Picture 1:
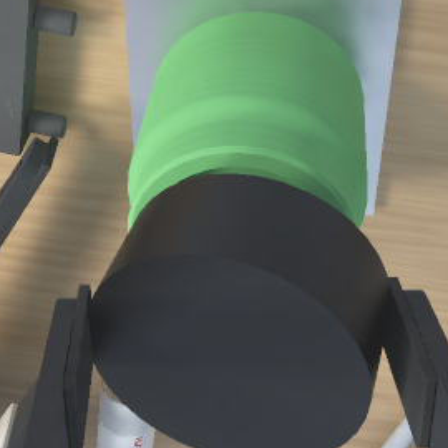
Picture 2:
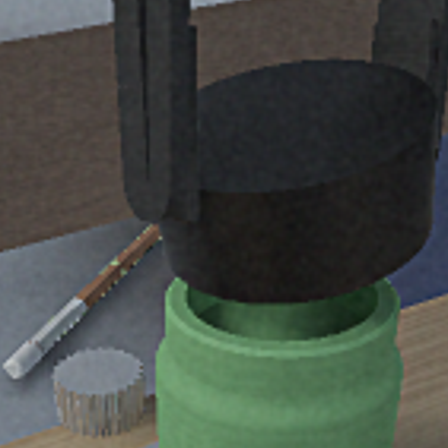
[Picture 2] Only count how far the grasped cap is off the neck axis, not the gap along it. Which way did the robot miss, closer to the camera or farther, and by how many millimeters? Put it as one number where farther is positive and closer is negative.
+4 mm

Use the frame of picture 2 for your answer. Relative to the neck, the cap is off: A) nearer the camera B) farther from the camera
B

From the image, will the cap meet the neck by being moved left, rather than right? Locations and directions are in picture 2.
Yes

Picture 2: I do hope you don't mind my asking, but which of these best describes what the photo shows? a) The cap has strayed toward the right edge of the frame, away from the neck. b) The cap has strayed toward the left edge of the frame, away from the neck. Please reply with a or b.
a

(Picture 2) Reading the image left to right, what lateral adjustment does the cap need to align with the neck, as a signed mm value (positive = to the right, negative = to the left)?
-2 mm

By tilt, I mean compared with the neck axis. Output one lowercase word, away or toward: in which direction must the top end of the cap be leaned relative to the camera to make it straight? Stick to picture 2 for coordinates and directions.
away

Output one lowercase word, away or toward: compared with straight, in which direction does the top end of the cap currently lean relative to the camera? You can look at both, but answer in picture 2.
toward

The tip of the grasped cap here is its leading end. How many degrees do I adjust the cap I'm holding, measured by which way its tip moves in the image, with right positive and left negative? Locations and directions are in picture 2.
-7°
